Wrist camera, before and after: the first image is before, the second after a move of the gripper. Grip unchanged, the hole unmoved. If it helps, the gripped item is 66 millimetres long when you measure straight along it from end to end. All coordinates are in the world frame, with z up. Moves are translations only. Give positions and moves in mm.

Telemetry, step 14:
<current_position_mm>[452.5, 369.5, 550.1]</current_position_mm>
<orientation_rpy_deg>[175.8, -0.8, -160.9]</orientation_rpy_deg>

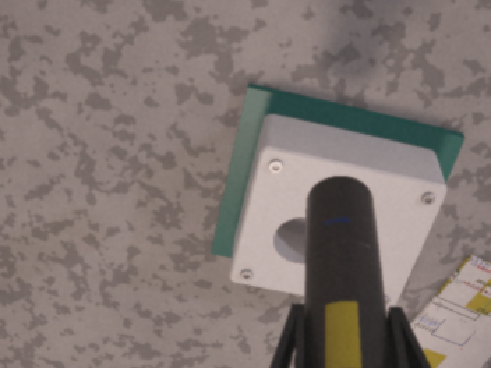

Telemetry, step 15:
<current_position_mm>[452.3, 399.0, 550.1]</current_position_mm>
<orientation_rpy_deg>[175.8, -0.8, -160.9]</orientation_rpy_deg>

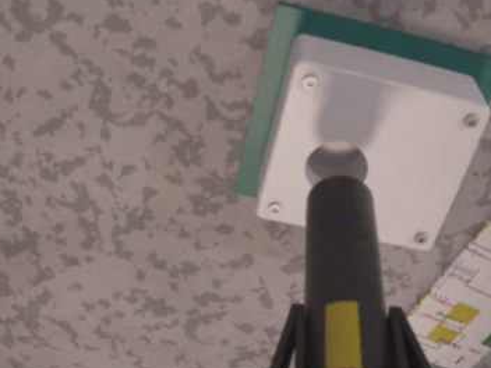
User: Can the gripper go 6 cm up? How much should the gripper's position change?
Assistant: [0.0, 0.0, 60.0]
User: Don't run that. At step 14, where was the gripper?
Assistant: [452.5, 369.5, 550.1]
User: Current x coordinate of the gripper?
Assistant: 452.3
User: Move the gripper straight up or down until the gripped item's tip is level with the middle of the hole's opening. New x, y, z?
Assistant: [452.3, 399.0, 525.9]
